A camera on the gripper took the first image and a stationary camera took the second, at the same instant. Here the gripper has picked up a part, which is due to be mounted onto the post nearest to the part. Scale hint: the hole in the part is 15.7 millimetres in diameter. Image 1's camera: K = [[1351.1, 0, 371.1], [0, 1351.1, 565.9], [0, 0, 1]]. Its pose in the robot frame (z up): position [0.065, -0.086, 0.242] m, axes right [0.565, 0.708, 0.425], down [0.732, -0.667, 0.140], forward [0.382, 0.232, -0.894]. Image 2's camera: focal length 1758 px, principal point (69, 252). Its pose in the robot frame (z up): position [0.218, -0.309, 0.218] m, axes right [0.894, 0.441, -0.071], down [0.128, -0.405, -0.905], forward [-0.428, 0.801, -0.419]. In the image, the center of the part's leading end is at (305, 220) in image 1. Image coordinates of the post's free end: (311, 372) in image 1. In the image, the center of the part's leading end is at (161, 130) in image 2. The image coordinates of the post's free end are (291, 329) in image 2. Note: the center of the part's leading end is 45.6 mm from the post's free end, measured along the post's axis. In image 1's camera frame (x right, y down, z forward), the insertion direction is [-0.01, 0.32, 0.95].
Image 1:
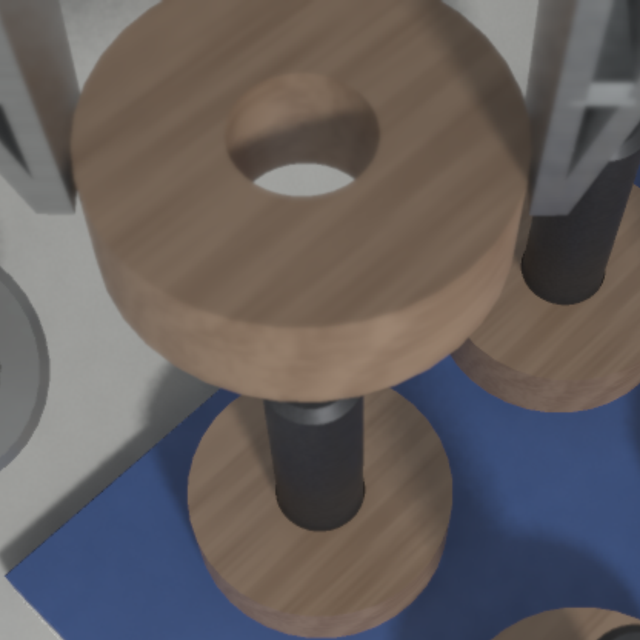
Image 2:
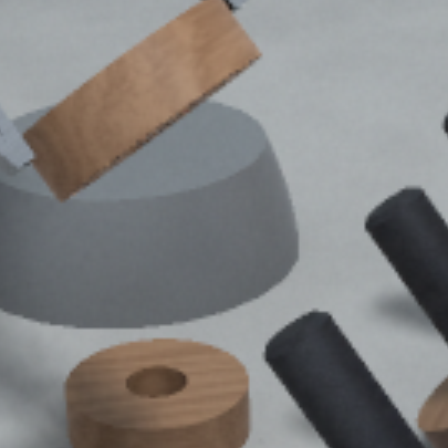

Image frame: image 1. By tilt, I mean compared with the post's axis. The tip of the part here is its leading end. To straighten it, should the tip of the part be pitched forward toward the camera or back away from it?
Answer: The tip should be pitched back away from the camera.

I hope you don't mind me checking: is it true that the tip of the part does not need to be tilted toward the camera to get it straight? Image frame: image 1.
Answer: Yes

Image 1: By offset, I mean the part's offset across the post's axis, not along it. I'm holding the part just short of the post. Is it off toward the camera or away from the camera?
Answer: It's off toward the camera.

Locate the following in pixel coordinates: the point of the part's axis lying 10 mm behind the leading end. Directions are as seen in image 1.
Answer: (303, 159)

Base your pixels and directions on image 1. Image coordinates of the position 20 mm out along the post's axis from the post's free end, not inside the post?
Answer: (306, 301)

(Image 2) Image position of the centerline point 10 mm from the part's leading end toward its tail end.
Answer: (129, 86)

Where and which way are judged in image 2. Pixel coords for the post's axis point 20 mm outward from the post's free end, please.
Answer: (230, 244)

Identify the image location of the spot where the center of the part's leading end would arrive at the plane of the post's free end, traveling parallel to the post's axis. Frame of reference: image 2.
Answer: (302, 326)

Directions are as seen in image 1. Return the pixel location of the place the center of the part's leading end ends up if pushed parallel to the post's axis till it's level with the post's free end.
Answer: (317, 400)
